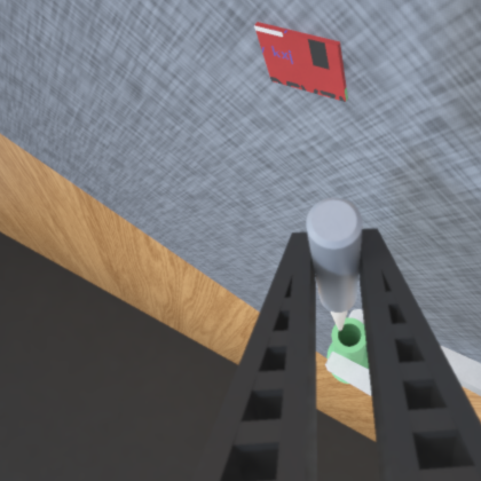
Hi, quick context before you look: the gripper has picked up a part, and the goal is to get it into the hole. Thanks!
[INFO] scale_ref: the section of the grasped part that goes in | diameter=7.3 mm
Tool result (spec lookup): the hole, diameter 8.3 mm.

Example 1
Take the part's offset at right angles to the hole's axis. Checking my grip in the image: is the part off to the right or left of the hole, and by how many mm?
Left, 3 mm
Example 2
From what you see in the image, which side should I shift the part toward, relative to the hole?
The right
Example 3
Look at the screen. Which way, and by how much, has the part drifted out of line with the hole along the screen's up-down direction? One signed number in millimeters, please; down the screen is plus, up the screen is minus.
-1 mm
